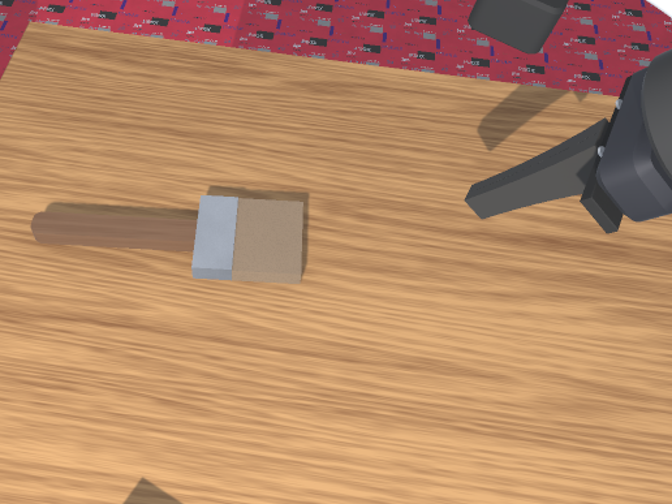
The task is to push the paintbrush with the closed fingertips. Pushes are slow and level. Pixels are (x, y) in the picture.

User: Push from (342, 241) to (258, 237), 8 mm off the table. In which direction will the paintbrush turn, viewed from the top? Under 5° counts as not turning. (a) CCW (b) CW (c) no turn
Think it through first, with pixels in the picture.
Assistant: In the picture, it goes mostly left.
The center of mass is at (201, 236).
The push's line passes through the center of mass.
Pushing left, through the center of mass, slides it with almost no turn.
Answer: c
